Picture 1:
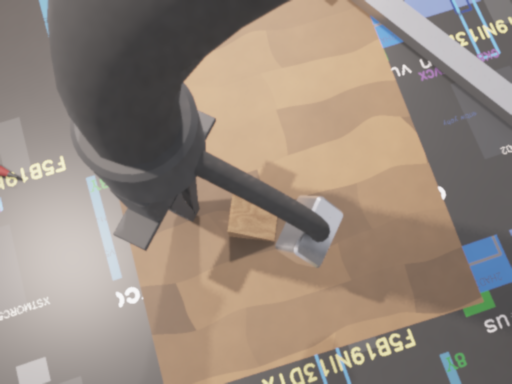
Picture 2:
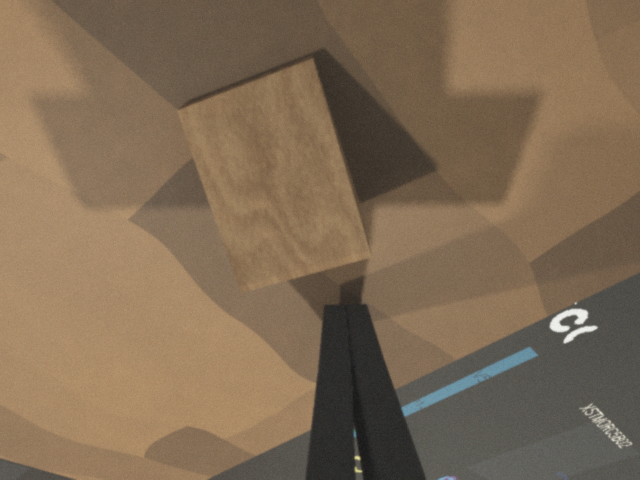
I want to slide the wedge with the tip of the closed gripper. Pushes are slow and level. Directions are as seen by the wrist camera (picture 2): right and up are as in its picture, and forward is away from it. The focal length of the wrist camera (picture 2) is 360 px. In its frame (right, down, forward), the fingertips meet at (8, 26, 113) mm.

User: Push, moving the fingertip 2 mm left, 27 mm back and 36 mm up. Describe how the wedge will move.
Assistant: It slides, and turns counterclockwise by about 30° (seen from above).

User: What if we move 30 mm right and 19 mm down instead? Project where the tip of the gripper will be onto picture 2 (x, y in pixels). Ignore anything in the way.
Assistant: (438, 385)

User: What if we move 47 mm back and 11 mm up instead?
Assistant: (361, 325)

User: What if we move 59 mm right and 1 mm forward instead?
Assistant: (529, 322)
